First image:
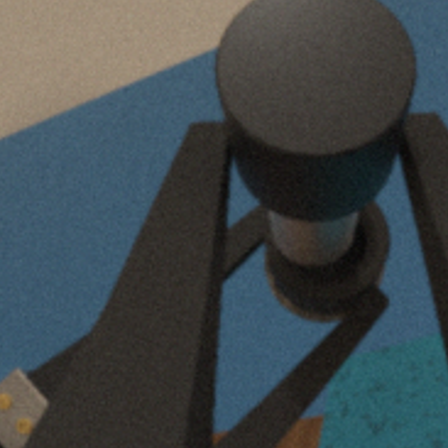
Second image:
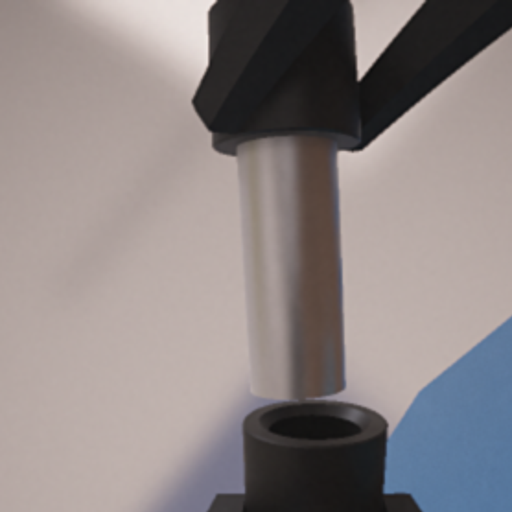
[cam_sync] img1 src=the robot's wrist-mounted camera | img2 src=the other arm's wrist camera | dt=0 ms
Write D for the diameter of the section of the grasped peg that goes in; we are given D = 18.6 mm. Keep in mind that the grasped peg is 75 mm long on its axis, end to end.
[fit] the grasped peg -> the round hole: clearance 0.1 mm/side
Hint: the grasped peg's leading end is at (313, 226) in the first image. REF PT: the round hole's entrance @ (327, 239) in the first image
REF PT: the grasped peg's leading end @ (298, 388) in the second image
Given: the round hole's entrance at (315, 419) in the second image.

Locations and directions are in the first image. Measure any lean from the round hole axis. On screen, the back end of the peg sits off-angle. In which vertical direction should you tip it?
Down
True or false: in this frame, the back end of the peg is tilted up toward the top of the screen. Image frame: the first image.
True
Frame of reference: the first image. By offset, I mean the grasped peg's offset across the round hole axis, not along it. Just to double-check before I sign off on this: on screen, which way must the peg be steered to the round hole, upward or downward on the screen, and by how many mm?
Downward, 1 mm
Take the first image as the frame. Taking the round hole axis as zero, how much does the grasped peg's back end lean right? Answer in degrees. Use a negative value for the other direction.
0
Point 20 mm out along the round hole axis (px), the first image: (330, 218)
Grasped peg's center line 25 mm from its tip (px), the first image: (313, 188)
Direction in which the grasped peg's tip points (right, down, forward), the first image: [0.01, 0.47, 0.88]
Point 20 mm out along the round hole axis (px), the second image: (316, 321)
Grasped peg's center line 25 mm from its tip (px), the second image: (292, 259)
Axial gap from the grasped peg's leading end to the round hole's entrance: 7 mm
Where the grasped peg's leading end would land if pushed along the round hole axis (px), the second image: (298, 422)
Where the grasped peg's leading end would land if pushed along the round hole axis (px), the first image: (312, 232)
